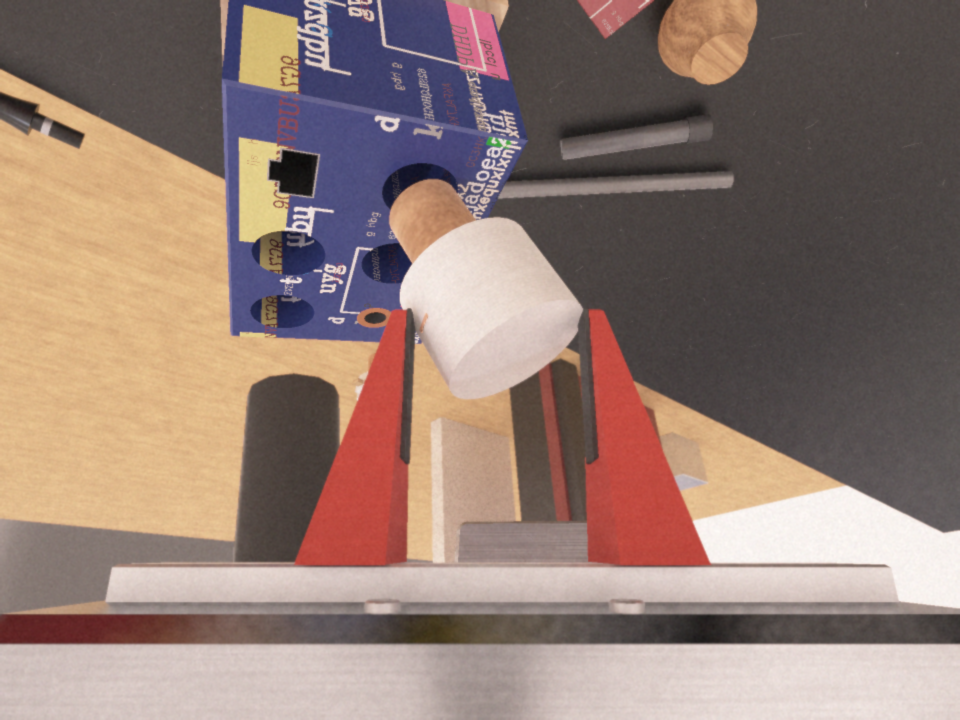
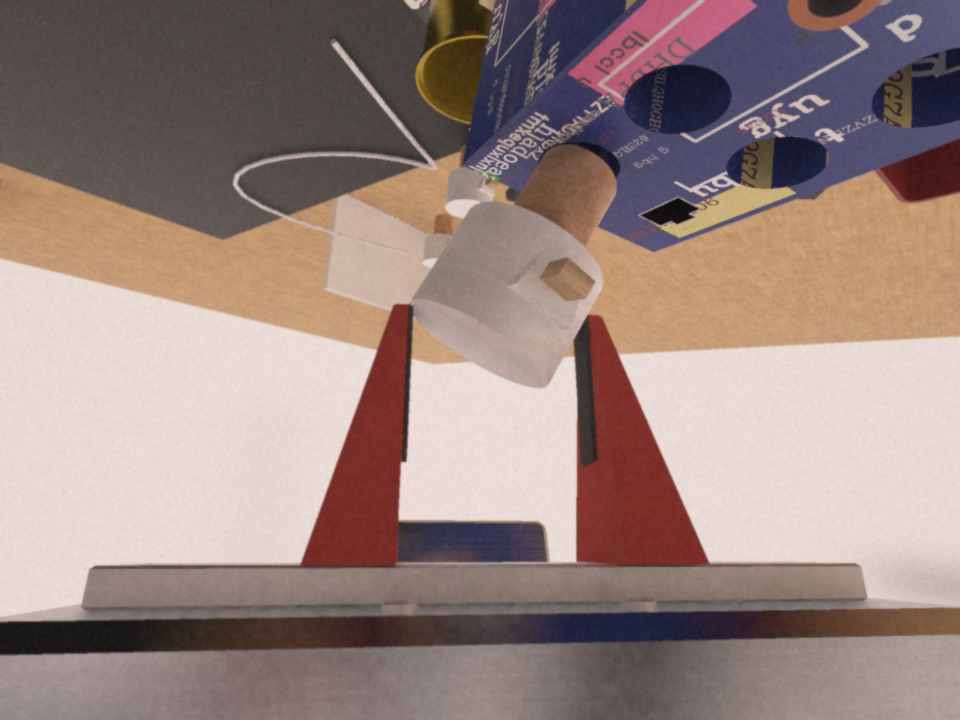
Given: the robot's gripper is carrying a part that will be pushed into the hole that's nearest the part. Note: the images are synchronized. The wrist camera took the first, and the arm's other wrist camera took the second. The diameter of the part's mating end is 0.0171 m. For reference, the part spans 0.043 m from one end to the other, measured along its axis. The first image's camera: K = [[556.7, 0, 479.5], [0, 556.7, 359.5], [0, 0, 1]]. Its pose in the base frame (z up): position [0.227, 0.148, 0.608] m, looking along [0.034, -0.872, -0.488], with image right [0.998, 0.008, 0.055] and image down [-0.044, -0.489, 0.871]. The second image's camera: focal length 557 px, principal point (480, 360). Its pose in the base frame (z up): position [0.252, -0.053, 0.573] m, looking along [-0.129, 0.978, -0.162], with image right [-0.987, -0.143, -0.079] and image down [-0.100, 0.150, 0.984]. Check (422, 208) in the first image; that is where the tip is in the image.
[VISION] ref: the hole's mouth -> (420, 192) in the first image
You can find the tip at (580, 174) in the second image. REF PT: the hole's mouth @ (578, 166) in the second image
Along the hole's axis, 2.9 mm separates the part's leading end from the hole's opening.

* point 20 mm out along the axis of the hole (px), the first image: (430, 262)
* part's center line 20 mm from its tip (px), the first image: (462, 269)
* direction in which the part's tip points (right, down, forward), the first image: [-0.48, -0.78, 0.41]
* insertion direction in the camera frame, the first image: [-0.15, -0.88, 0.45]
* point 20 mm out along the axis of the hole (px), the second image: (565, 252)
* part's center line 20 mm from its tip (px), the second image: (535, 249)
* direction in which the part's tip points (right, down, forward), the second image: [0.50, -0.84, 0.22]
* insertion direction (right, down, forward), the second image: [0.17, -0.96, 0.21]
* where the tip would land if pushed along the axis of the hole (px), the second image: (582, 161)
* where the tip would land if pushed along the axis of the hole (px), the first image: (420, 199)
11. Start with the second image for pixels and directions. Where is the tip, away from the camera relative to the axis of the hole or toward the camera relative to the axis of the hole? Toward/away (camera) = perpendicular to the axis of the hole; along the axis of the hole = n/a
toward
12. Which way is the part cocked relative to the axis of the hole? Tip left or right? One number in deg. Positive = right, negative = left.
20
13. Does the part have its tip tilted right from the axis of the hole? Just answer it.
yes
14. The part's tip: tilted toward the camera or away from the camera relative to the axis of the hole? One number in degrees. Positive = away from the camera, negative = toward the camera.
4
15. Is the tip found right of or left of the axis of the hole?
right
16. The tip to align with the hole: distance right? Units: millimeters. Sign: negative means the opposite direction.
-0.6
